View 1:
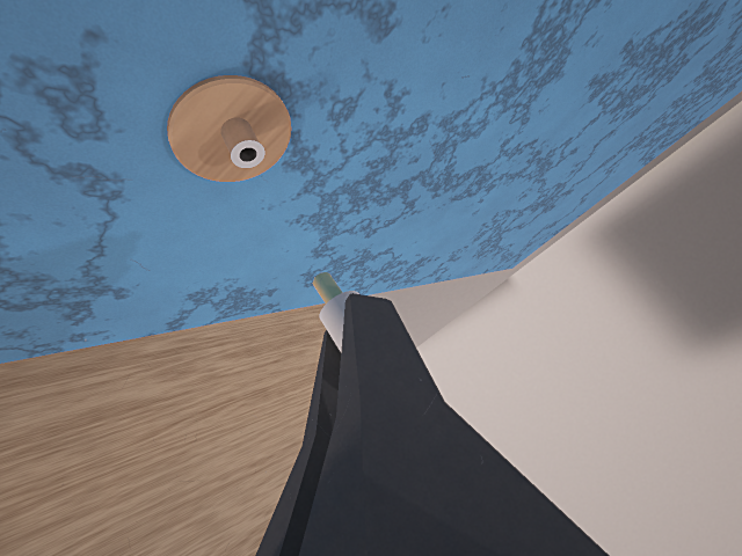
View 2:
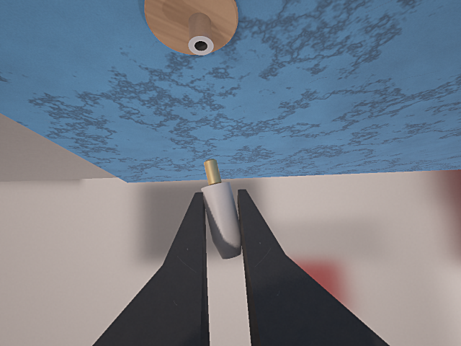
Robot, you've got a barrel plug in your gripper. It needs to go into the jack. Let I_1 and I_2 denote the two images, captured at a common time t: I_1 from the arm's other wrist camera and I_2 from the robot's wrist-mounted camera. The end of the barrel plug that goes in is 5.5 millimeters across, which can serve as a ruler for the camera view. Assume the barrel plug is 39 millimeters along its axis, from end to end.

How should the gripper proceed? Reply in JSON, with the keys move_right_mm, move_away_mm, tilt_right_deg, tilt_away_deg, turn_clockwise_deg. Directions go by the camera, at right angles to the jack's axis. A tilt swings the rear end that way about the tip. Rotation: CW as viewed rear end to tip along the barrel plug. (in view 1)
{"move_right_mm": -2.7, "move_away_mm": -0.5, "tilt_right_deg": -6, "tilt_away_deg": 8, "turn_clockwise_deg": 0}
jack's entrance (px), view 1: [248, 154]
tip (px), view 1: [320, 277]
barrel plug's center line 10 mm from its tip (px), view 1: [338, 303]
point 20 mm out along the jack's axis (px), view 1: [269, 198]
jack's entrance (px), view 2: [201, 46]
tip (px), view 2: [209, 160]
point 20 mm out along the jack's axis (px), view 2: [203, 86]
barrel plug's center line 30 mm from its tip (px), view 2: [226, 232]
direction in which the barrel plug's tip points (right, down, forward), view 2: [-0.23, -0.96, 0.14]
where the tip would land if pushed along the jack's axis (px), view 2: [203, 50]
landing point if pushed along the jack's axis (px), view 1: [256, 152]
